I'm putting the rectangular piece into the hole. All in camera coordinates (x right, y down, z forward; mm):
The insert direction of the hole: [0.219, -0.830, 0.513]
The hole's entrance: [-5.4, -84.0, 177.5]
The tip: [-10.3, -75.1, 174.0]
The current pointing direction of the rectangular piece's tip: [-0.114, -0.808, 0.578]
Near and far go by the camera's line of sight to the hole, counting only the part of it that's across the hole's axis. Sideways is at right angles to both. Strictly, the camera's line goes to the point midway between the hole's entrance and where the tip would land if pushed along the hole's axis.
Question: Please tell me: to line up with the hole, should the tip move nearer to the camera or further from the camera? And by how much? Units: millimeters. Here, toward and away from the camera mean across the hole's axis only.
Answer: 2.6 mm nearer
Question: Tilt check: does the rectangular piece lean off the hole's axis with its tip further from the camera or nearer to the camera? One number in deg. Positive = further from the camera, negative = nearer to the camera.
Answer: +11
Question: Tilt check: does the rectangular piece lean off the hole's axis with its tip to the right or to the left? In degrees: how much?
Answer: 16° left
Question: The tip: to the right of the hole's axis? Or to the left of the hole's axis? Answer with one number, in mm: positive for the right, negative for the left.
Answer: -1.9
